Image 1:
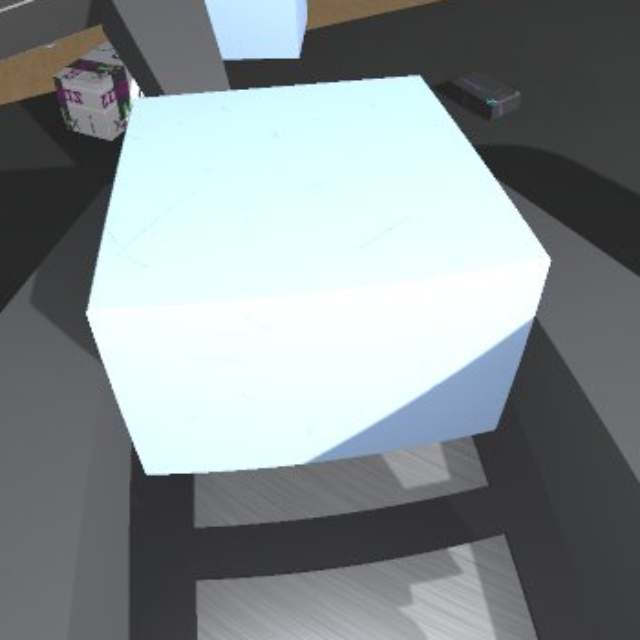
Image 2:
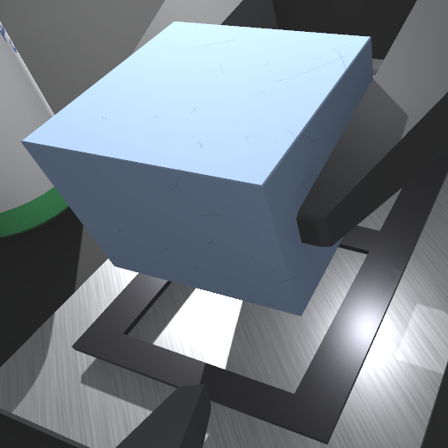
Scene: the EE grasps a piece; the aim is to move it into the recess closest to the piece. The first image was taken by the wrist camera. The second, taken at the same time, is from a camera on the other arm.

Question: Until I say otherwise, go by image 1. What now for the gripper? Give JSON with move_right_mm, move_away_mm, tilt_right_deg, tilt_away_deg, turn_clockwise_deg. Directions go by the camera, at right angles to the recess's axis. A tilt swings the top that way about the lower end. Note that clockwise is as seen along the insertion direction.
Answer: {"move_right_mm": 3.4, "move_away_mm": 4.1, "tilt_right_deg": -2, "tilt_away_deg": -3, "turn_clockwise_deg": 1}
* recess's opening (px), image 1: (325, 395)
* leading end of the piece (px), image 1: (302, 335)
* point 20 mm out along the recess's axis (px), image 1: (323, 332)
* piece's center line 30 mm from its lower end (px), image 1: (298, 181)
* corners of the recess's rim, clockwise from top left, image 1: (193, 312), (421, 285), (491, 484), (193, 527)
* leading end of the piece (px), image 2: (253, 217)
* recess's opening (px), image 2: (253, 289)
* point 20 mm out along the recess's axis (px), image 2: (236, 237)
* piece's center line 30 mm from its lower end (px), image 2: (213, 99)
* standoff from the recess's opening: 25 mm
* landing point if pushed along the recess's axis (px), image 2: (271, 283)
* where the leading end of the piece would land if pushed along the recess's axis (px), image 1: (307, 414)
